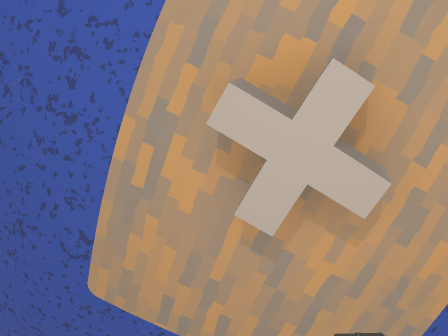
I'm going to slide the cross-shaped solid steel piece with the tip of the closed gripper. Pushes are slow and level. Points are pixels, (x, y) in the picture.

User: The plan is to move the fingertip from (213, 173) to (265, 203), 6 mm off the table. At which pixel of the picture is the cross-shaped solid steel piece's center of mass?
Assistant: (301, 145)

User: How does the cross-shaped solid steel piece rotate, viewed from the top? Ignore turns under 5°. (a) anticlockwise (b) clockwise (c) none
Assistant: a
